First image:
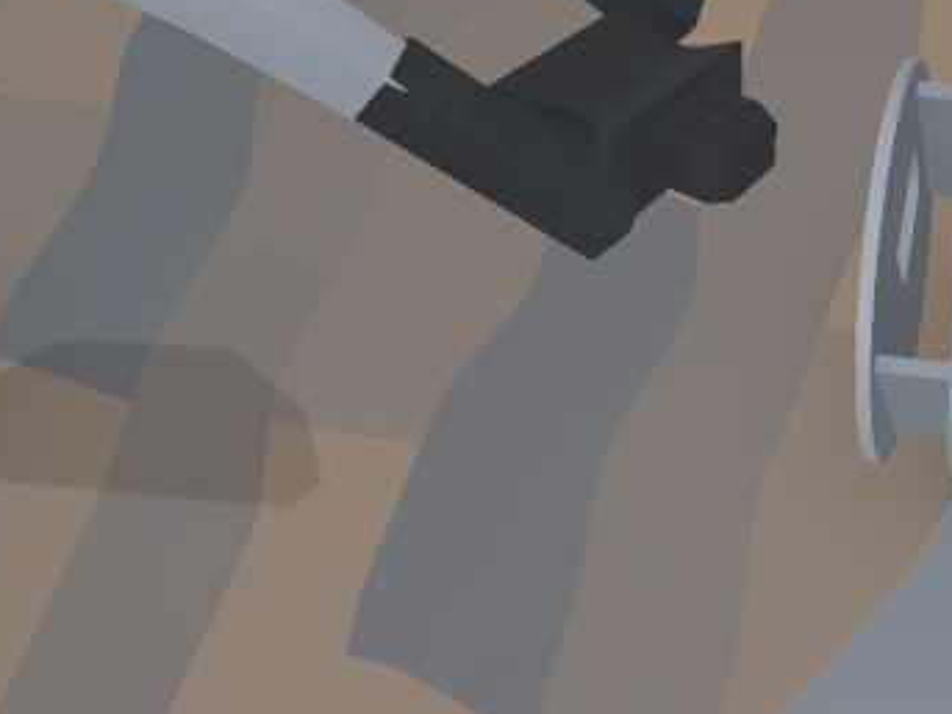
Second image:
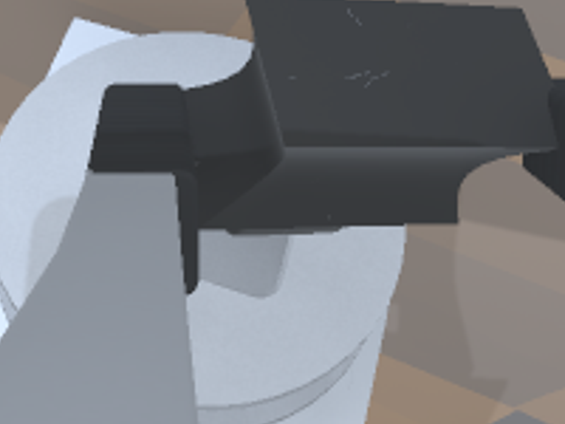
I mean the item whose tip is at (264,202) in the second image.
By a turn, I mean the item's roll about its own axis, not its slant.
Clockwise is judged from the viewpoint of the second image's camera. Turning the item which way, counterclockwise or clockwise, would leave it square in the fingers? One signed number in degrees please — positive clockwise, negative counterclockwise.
10
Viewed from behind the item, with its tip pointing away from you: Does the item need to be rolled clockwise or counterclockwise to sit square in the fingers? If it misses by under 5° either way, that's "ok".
clockwise
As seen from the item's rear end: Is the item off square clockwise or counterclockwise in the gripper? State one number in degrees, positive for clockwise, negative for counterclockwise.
-10
